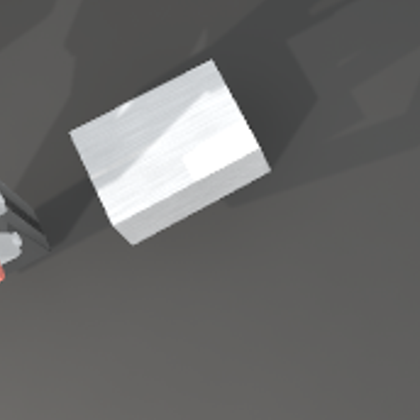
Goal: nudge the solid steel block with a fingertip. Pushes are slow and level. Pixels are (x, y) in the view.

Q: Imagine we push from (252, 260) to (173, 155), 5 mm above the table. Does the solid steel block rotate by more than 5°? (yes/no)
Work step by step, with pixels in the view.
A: In the view, it goes mostly up.
The center of mass is at (172, 152). Projected to the push's height, it's at (177, 159).
The push's line passes through the center of mass.
Pushing up, through the center of mass, slides it with almost no turn.
Answer: no
